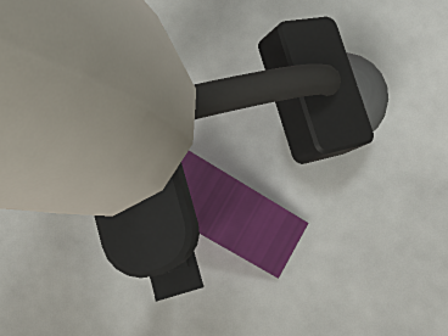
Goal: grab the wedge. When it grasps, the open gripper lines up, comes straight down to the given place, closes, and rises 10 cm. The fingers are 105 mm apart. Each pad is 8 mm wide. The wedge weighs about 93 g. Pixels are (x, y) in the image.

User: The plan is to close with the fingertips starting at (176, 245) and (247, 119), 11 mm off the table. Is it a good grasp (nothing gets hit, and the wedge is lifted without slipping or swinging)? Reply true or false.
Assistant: true
